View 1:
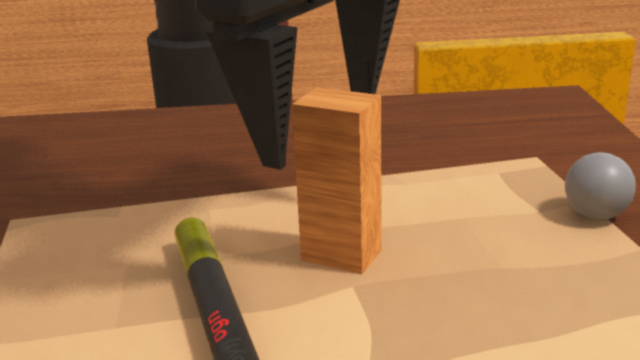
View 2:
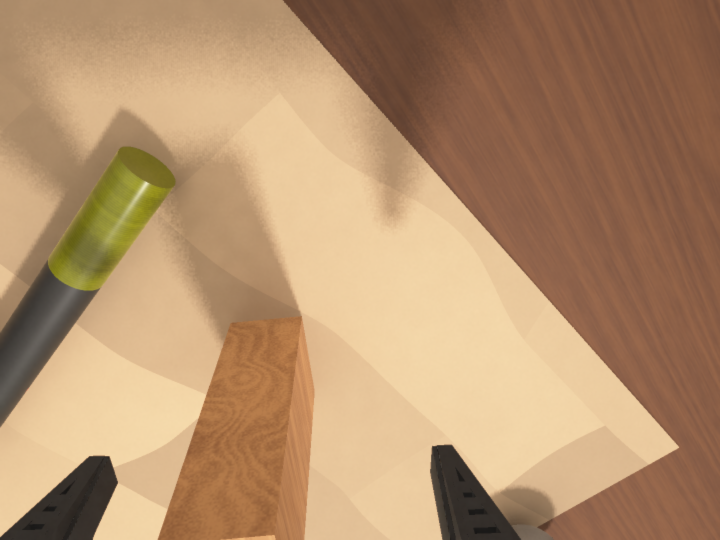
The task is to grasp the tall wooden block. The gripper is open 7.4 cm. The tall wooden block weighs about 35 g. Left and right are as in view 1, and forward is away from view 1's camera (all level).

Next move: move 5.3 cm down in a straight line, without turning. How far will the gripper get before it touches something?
About 4.0 cm
